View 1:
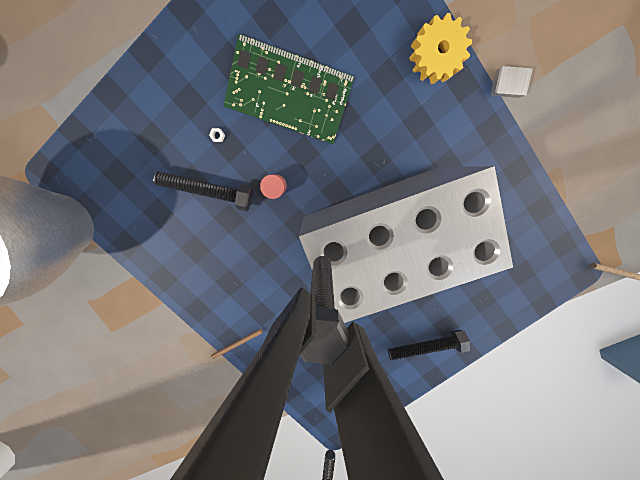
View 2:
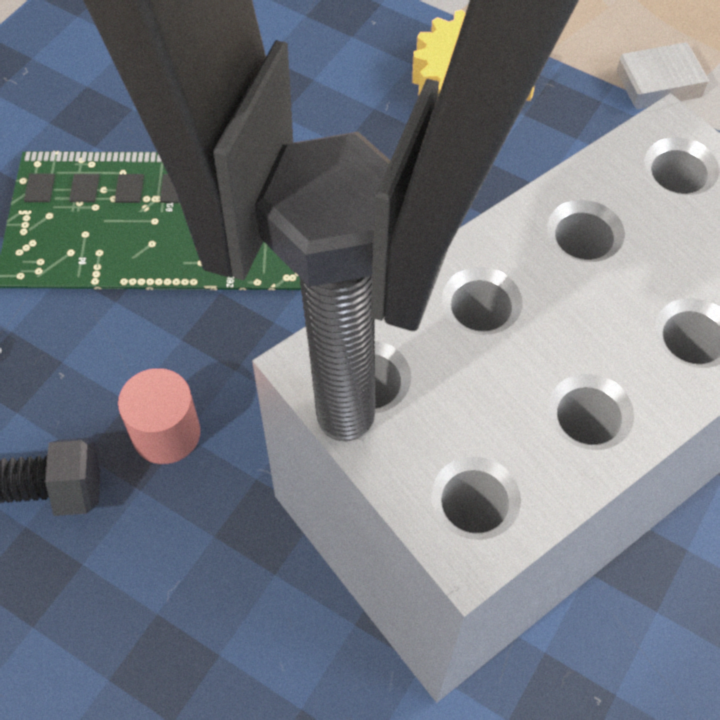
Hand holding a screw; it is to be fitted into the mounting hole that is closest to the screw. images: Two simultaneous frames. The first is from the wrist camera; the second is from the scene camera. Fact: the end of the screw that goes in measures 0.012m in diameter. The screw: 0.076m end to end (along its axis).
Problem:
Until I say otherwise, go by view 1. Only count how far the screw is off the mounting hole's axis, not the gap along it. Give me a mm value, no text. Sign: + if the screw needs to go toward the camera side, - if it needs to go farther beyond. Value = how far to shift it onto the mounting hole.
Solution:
6

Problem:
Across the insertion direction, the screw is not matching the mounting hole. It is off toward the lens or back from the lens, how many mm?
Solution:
Back from the lens, 6 mm.

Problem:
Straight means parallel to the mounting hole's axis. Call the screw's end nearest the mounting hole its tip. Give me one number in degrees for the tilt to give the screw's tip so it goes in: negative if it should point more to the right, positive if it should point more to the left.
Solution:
+2°

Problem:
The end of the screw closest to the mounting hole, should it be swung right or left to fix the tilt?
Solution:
It should be swung left.

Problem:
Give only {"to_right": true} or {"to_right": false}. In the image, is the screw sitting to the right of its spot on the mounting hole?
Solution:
{"to_right": false}

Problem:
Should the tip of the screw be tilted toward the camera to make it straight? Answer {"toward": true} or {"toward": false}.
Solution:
{"toward": false}

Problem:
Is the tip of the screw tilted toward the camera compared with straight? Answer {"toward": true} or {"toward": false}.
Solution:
{"toward": true}
